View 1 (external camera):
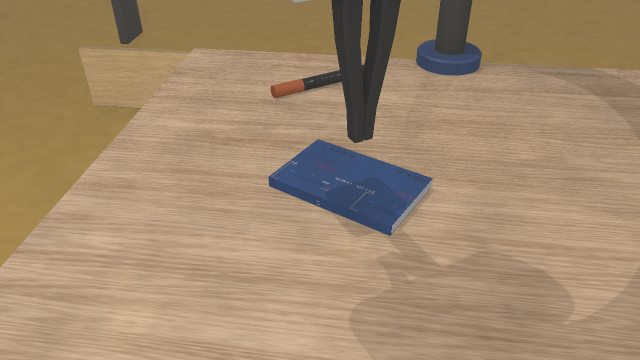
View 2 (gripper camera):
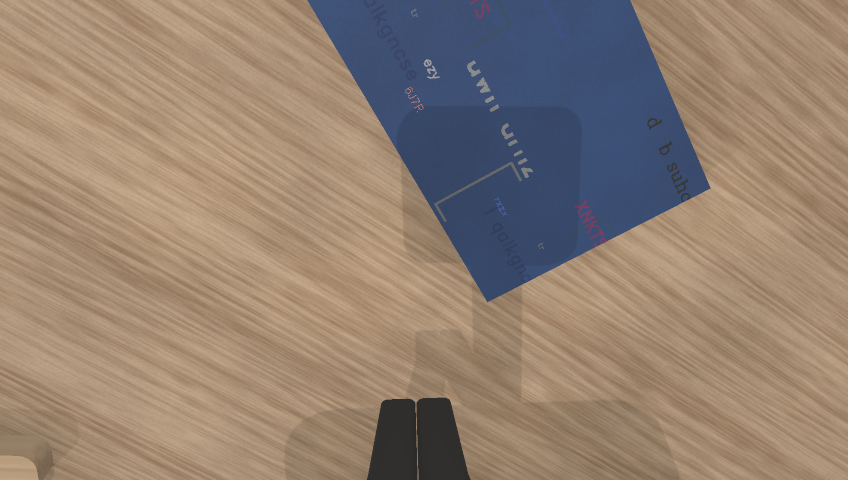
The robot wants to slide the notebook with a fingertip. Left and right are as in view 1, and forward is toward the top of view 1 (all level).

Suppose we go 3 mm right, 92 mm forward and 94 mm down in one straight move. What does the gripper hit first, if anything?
The notebook
